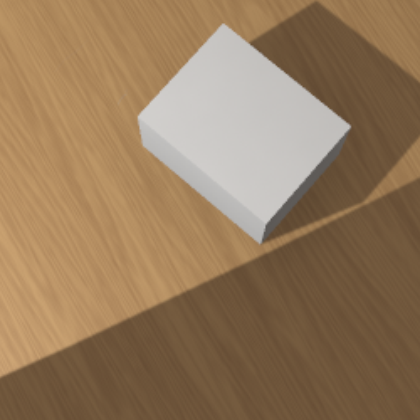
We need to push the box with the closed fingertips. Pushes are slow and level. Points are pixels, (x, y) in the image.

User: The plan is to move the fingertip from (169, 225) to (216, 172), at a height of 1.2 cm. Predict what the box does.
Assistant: It slides along with almost no turn.
